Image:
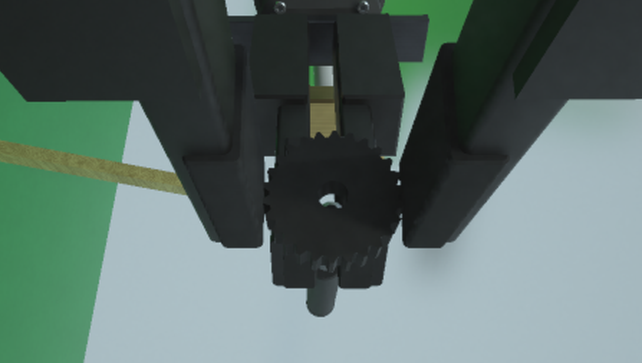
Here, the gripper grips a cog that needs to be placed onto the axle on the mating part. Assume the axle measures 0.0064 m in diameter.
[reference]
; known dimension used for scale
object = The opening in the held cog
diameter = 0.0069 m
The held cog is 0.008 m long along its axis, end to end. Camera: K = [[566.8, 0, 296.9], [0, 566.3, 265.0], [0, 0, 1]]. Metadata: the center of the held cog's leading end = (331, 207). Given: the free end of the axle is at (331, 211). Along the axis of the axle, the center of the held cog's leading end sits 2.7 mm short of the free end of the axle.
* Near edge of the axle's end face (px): (330, 218)
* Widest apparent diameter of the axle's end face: 15 px
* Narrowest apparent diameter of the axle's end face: 14 px
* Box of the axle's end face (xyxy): [323, 204, 338, 218]
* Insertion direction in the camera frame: [0.02, 0.27, 0.96]
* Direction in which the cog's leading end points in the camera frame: [0.02, 0.27, 0.96]
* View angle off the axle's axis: 21°
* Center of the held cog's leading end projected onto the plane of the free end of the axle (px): (331, 211)
